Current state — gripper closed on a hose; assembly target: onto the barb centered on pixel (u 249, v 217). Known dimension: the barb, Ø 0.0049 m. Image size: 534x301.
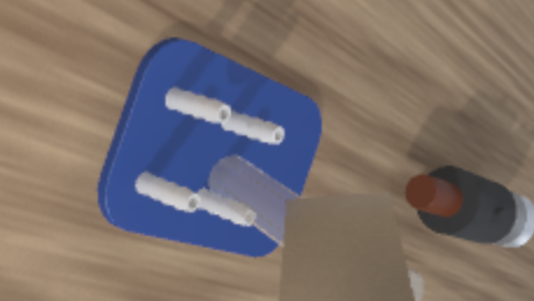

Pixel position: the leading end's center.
(227, 176)
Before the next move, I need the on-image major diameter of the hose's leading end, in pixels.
46
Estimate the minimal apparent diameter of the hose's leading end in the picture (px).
35
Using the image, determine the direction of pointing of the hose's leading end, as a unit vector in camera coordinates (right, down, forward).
[-0.56, -0.35, 0.75]
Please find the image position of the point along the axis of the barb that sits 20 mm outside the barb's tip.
(321, 246)
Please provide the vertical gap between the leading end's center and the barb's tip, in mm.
1
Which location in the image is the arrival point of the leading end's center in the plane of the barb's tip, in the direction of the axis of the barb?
(223, 175)
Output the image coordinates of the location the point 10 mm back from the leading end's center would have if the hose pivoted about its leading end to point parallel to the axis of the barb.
(263, 189)
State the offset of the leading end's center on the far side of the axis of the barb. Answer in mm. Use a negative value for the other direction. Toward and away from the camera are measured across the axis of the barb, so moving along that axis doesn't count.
-13
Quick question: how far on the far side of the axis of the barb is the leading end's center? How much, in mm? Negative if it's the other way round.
-13
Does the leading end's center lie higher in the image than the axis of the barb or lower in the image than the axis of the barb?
Higher
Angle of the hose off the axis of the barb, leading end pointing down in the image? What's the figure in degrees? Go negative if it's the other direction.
-10
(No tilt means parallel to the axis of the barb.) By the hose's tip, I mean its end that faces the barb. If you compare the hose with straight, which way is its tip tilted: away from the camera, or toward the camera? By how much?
Away from the camera, 10 degrees
